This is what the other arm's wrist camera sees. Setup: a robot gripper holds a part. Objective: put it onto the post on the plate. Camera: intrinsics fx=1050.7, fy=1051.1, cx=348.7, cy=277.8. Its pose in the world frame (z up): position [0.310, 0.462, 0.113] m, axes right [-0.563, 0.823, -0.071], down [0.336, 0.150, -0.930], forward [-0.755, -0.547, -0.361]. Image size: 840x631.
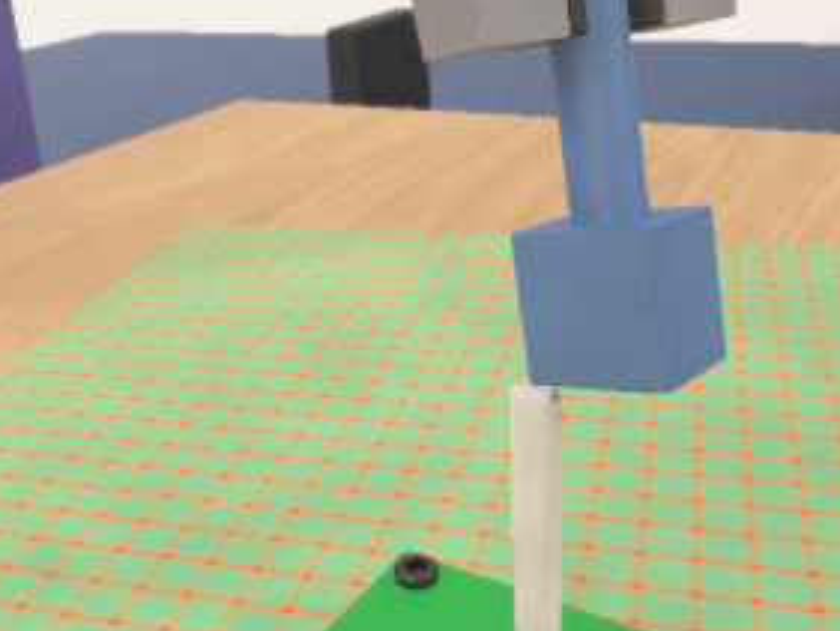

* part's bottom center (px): (627, 371)
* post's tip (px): (535, 387)
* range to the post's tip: 11.1 cm
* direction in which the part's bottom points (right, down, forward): [0.15, 0.98, 0.14]
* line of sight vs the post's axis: 62.6°
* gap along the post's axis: 3.3 mm
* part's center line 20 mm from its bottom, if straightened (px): (633, 174)
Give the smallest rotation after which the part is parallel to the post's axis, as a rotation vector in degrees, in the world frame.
[-11, 8, 0]
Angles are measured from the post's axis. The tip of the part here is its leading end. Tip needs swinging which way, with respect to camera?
Away from the camera.
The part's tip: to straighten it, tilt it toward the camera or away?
Away, by 11.6°.
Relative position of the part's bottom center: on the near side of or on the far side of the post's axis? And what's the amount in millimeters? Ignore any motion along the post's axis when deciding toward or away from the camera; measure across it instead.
2.5 mm to the near side
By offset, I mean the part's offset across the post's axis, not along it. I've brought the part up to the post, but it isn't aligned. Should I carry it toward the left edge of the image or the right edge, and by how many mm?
The left edge, 9.1 mm
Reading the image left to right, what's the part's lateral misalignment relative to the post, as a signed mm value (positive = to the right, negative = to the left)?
+9.1 mm
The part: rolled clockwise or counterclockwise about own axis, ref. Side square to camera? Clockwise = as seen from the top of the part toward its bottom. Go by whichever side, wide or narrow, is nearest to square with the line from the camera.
clockwise
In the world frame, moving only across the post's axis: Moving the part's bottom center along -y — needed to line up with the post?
yes
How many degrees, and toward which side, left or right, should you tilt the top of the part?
7.1 degrees, right
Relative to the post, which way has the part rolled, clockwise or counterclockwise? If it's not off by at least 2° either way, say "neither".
clockwise
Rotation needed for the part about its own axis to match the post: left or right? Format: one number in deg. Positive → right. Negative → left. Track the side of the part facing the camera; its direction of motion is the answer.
6.7
